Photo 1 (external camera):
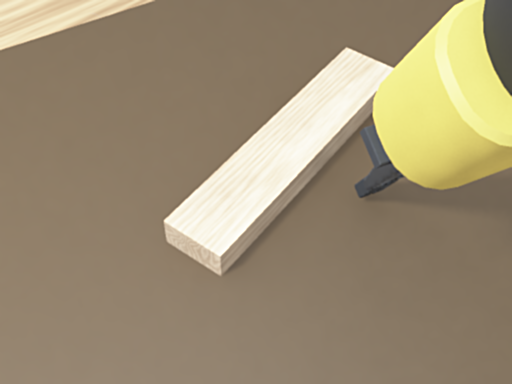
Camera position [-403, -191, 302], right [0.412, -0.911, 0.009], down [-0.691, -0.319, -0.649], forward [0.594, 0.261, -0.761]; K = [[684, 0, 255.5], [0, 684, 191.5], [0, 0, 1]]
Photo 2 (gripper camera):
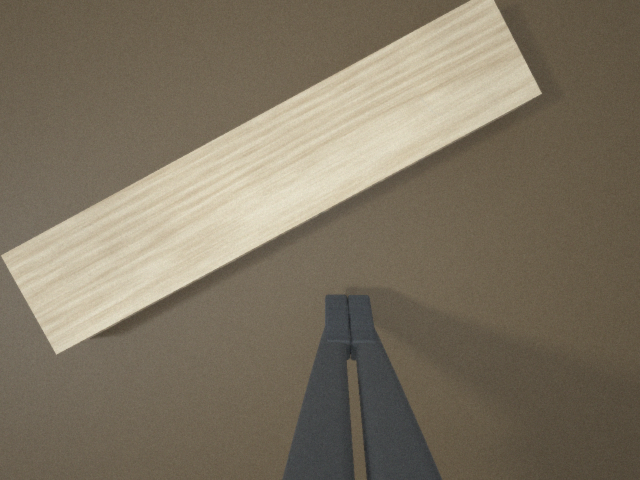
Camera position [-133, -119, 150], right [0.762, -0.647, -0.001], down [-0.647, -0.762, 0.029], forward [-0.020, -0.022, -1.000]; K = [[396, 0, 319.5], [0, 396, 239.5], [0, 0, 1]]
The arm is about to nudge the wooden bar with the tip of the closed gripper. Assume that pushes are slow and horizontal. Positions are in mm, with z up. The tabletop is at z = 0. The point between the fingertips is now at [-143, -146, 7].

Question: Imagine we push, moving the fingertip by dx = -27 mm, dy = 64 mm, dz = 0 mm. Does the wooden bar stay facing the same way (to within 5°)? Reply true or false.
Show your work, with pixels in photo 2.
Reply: The push goes from [346, 303] to [175, 216].
In photo 2, it goes mostly left.
The center of mass is at [272, 178].
The push's line passes below the center of mass.
Pushing left, below the center of mass, turns it clockwise.
Answer: false
